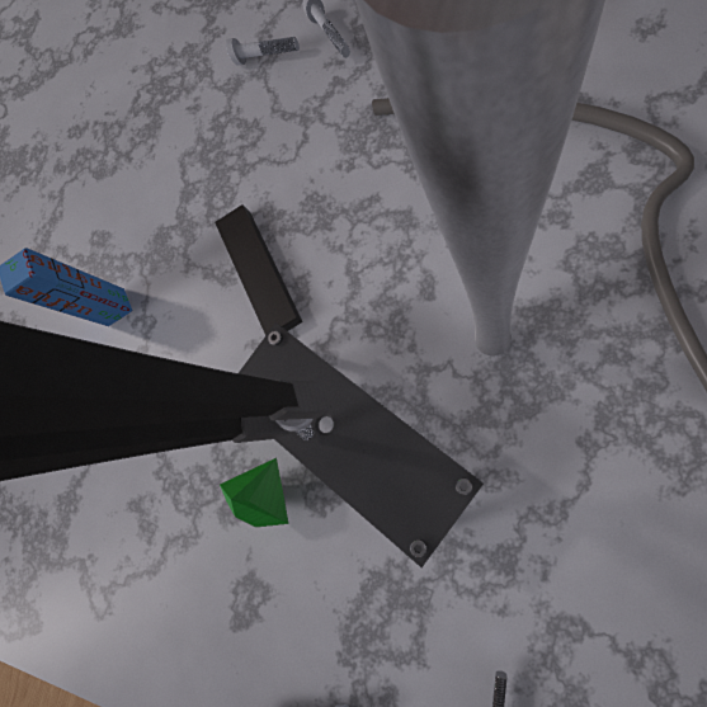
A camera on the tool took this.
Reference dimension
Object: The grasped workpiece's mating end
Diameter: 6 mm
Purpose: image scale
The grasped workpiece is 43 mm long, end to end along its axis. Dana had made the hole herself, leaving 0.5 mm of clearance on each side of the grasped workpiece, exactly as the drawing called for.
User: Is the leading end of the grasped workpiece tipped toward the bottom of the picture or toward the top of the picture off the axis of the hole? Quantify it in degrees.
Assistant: 10° down
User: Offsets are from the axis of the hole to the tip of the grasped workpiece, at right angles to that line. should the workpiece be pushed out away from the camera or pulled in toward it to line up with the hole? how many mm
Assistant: pulled in toward the camera, 6.2 mm
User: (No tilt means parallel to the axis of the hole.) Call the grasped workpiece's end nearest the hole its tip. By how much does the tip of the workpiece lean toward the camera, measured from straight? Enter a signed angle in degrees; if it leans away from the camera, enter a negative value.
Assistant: -25°
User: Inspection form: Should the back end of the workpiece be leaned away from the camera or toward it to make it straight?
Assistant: The back end should be leaned 25° away from the camera.
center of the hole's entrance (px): (324, 424)
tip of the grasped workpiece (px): (306, 433)
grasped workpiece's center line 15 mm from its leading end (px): (302, 426)
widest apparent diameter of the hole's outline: 17 px
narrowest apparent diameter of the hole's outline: 15 px
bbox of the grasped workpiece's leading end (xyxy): [299, 426, 313, 439]
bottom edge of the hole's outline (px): (323, 432)
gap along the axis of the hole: 3.0 mm
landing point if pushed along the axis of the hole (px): (310, 433)
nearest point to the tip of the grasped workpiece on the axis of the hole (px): (321, 424)
